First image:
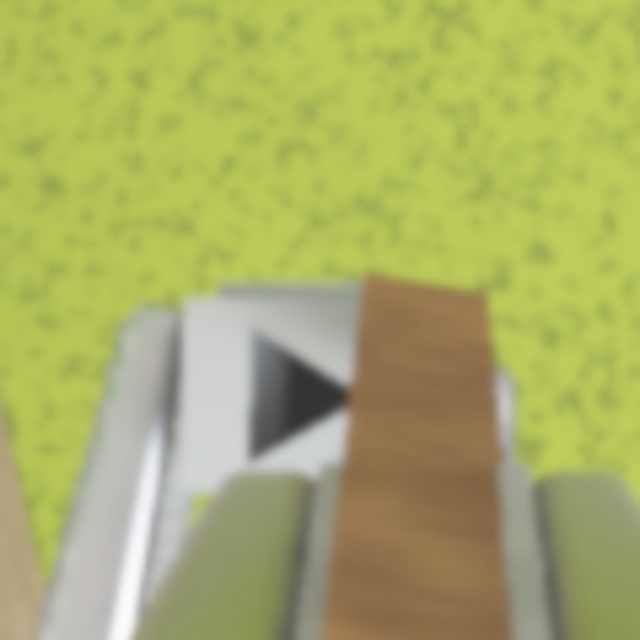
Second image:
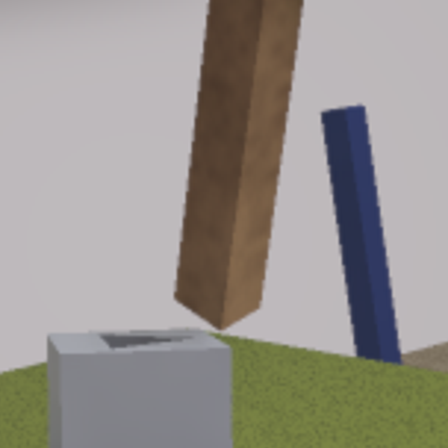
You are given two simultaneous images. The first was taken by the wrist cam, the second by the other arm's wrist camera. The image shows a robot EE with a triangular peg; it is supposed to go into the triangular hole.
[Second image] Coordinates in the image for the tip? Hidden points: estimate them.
(218, 312)
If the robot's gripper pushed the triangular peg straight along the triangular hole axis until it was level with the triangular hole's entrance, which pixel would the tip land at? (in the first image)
(421, 316)
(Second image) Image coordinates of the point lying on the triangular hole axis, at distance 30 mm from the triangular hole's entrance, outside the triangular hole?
(129, 43)
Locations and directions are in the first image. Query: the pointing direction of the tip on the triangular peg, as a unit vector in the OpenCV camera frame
[-0.01, -0.16, 0.99]
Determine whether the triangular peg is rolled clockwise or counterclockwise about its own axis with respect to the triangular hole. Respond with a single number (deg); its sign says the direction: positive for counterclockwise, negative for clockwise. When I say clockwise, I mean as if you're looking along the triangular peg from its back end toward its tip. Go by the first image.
20
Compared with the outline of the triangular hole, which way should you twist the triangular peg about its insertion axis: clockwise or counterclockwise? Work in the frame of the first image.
Twist it clockwise.
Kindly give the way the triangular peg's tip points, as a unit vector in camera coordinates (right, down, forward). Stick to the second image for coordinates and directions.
[-0.10, 0.95, 0.30]
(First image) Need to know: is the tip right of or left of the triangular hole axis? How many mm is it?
Right, 10.3 mm
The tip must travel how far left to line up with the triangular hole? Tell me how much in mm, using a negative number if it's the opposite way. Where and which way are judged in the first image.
10.3
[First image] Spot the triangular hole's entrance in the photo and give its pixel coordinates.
(288, 396)
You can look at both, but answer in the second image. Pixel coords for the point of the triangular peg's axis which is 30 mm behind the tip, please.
(254, 35)
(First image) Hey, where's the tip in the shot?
(419, 316)
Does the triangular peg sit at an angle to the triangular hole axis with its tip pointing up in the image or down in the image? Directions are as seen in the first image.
Up
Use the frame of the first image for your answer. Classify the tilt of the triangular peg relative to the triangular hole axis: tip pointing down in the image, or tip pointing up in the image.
Up
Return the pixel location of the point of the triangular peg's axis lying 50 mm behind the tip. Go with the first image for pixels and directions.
(416, 565)
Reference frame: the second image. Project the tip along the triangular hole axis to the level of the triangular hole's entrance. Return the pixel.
(218, 329)
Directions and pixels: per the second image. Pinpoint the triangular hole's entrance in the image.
(134, 340)
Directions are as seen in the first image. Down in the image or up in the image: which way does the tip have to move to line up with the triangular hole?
Down
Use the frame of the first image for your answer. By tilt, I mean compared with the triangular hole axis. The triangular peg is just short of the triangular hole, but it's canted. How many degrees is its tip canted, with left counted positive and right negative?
+4°
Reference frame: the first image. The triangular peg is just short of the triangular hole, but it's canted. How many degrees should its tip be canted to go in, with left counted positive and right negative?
-4°
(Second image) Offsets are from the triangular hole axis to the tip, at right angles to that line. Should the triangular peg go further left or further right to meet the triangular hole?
left
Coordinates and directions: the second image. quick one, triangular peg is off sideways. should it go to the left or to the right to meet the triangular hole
to the left
